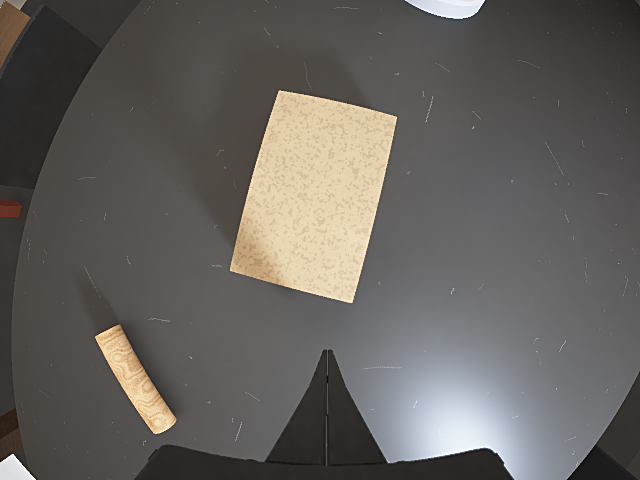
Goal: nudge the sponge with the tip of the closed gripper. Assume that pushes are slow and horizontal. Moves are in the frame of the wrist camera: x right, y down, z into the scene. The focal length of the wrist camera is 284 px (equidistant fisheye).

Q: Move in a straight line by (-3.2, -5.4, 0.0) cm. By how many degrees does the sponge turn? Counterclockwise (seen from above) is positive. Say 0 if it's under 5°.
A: -12

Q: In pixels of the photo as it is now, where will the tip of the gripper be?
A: (269, 260)
